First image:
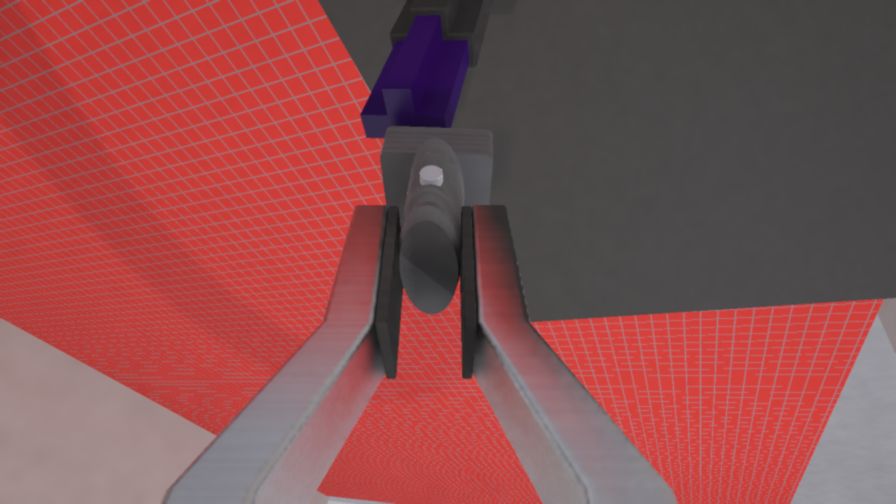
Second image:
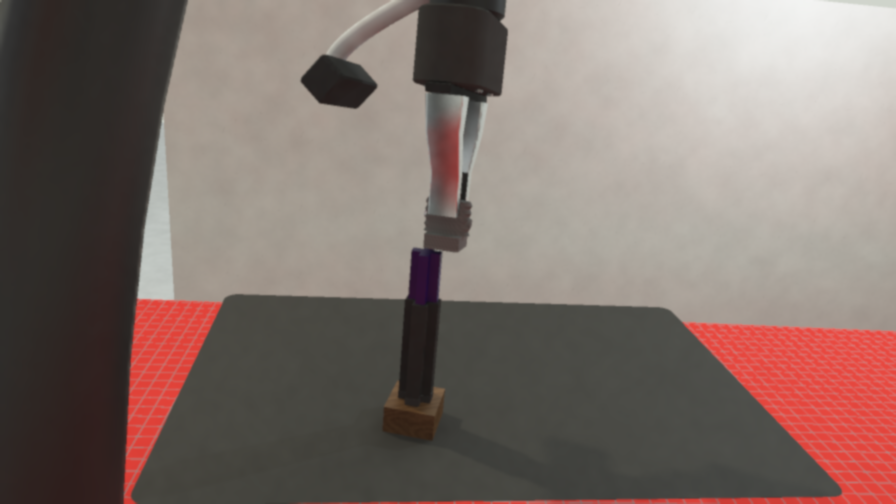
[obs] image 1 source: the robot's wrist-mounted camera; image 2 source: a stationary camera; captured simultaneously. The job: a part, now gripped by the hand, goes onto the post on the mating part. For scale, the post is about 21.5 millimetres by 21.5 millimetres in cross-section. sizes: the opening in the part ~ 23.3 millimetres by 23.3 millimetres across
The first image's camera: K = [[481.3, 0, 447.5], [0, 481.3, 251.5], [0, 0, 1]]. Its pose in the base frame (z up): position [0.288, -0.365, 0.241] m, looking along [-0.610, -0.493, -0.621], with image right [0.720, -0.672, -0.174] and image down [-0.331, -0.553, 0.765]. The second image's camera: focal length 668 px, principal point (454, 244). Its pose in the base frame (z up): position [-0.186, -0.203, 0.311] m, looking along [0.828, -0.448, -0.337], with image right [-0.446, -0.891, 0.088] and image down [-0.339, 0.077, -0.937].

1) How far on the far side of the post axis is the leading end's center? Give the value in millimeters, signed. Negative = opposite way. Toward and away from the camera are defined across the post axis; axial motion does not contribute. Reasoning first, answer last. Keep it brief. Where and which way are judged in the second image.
The second image: leading end at (445, 246), post at (427, 250)
The first image: leading end at (439, 169), post at (403, 127)
Let g be the gap along the axis, d the offset away from the second image's camera, and s the offset to the right in the second image
s ≈ 12.7 mm
In the second image it looks 3.9 mm out along the axis: 0.94 g + 0.35 d = 3.9
In the first image it looks 12.5 mm across the axis (right is positive): 0.8 d + 0.6 s = 12.5
Solving: g = 1.9 mm, d = 6.1 mm
=> 6.1
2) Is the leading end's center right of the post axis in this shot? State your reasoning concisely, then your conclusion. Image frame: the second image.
Leading end at (445, 246), post at (427, 250)
Gap along the axis ≈ 2.0 mm
Pushed straight on, it lands at (444, 249)
Its miss has a component of 17.7 px right
Scale that way ≈ 1.39 px/mm
Offset = 17.7 / 1.39 = 12.7 mm
=> Yes
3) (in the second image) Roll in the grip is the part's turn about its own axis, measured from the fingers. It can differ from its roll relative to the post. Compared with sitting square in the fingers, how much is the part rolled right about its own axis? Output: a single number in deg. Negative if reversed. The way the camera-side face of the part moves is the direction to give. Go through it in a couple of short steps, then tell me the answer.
Across its leading end, its midline runs from (428, 244) to (462, 249)
Square in the fingers, that would run from (428, 244) to (462, 249)
So it's rolled about 0°
=> 0
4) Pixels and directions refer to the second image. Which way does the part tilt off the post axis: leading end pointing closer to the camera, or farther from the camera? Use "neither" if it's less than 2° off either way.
Closer
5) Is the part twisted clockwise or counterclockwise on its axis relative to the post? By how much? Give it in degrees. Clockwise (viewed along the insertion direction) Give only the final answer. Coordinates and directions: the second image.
5° clockwise
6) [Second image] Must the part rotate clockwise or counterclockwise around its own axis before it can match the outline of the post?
Counterclockwise
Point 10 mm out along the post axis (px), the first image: (394, 153)
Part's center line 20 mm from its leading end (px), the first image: (434, 223)
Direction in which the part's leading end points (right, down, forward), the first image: [0.06, -0.75, 0.66]
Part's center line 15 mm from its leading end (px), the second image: (446, 226)
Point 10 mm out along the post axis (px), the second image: (428, 237)
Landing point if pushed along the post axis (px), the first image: (441, 164)
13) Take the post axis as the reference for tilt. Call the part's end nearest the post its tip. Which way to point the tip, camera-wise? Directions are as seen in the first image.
Toward the camera.
